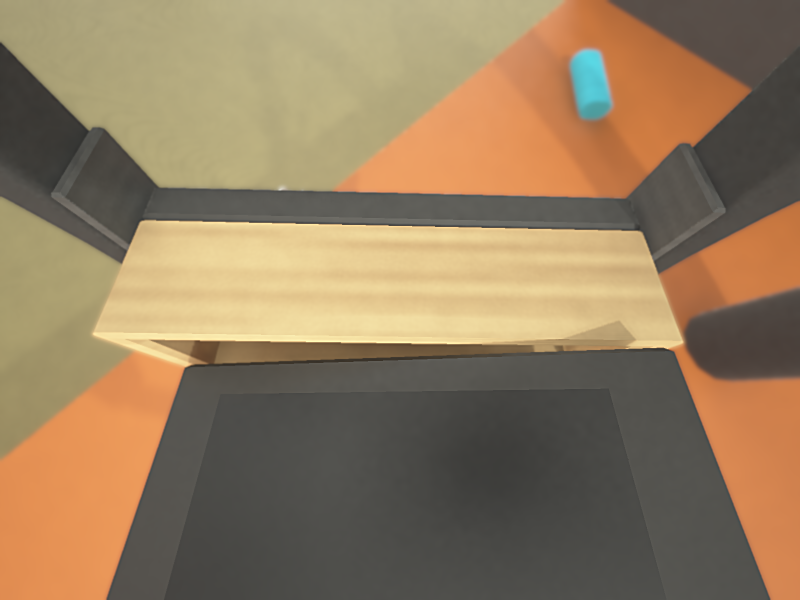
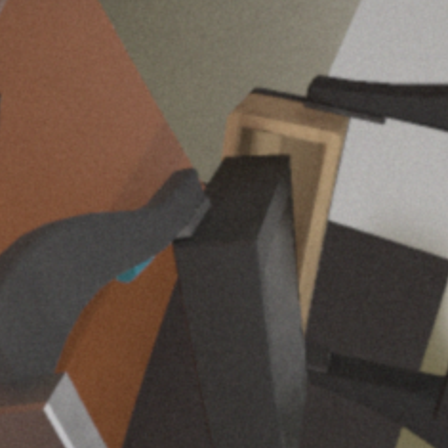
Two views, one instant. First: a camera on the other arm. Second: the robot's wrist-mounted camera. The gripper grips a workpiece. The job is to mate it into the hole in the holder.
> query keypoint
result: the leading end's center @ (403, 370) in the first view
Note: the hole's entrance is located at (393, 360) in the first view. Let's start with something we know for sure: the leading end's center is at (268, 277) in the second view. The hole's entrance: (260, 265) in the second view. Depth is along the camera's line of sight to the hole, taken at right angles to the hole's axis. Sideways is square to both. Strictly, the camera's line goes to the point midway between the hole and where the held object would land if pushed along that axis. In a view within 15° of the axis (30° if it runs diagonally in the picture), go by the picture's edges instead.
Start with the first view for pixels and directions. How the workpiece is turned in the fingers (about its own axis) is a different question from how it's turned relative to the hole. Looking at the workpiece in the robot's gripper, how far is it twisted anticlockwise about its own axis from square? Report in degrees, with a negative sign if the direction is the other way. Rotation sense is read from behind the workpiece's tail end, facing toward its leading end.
-10
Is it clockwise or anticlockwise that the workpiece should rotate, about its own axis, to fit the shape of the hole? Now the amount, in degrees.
13° clockwise
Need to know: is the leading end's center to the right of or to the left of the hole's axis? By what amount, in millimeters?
2 mm right
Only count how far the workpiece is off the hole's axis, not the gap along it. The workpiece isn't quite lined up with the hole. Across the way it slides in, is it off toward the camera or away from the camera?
toward
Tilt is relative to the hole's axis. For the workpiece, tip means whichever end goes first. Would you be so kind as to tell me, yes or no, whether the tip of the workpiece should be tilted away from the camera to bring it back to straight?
No
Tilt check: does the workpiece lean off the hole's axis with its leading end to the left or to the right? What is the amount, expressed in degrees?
1° right
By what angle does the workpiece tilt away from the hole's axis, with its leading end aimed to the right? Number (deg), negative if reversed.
+1
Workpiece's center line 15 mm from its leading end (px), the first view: (401, 473)
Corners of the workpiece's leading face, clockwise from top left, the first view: (192, 364), (663, 347), (613, 375), (249, 383)
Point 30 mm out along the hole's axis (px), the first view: (389, 576)
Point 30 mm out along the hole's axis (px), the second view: (234, 327)
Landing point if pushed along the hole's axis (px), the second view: (270, 273)
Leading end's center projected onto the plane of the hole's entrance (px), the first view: (403, 357)
